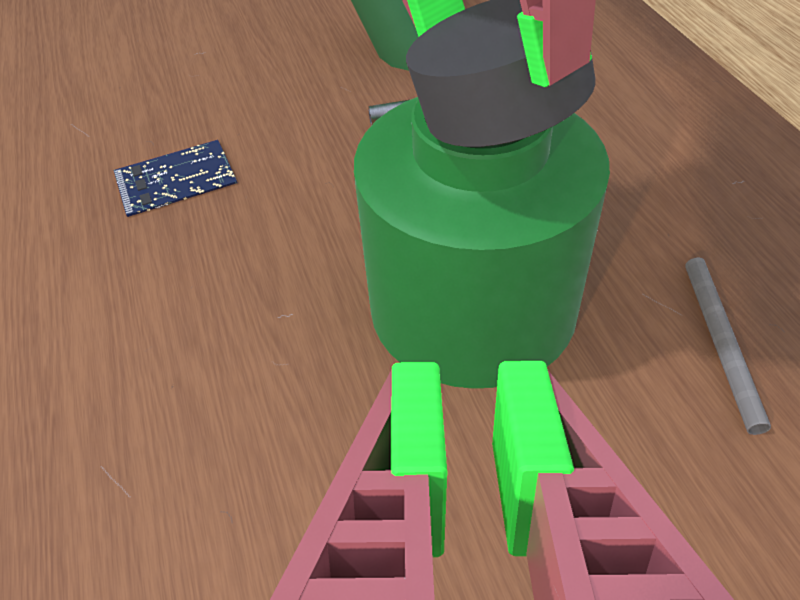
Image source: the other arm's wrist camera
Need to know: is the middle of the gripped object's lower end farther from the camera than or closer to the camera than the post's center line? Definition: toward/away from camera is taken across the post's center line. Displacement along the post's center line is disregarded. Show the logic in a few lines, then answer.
Leading end at (508, 100), post at (482, 112)
Gap along the axis ≈ 13.2 mm
Pushed straight on, it lands at (506, 131)
Its miss has a component of 18.3 px closer to the camera
Scale that way ≈ 1.63 px/mm
Offset = 18.3 / 1.63 = 11.2 mm
Answer: closer
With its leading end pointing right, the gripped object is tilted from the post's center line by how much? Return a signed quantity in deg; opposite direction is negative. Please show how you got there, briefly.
Leading end at (508, 100)
20 mm back along its center line: (495, 46)
If it were straight, that would be at (513, 48)
The difference has a component of 17.5 px left
At about 3.04 px/mm, that's 17.5 / 3.04 = 5.8 mm
Its back end leans asin(5.8 / 20) = 17° that way, so its leading end points right
Answer: 17
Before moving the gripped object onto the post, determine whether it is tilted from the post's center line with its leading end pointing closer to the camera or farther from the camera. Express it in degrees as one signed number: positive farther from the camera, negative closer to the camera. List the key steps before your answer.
If it were straight, the gripped object would be seen about 56° from end-on
It's seen about 64° from end-on
Its back end leans 64 - 56 = 8° farther from the camera, so its leading end points closer to the camera
Answer: -8
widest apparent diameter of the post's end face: 137 px
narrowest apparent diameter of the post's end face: 81 px
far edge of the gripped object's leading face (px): (513, 63)
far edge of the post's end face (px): (485, 73)
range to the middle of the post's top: 28.2 cm
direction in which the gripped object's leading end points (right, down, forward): [0.31, 0.73, 0.61]
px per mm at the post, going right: 2.7
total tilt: 18°
